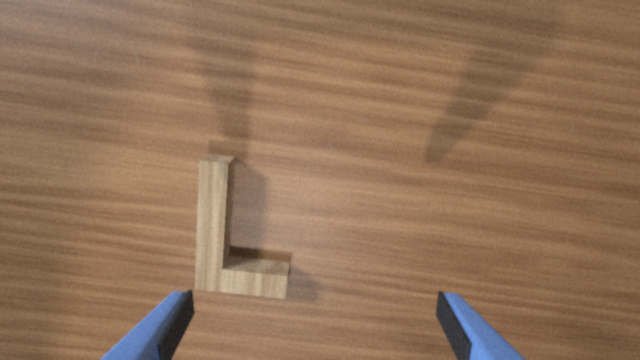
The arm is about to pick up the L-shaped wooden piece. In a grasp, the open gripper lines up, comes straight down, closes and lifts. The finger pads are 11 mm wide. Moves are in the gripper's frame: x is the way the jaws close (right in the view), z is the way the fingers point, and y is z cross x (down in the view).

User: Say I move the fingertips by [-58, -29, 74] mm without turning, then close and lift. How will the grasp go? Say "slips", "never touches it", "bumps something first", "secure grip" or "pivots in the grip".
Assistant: secure grip
